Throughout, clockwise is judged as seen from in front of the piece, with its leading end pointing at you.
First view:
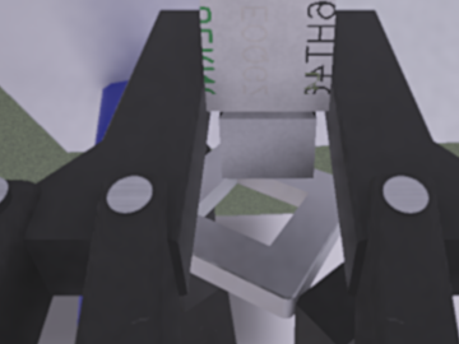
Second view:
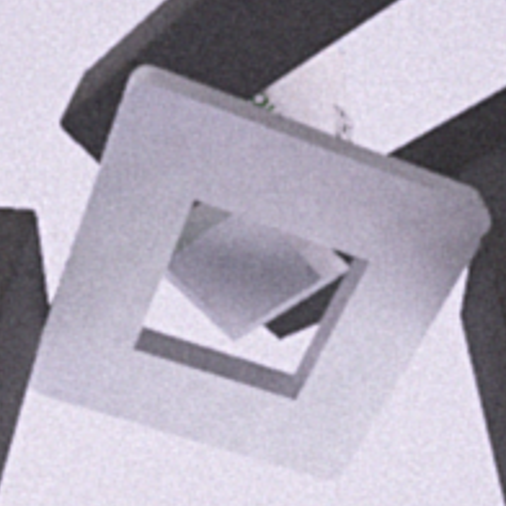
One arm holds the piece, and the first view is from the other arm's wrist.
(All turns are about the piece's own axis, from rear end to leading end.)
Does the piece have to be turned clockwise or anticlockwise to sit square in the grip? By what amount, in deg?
Clockwise, 21°

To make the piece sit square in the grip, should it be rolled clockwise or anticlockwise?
Clockwise
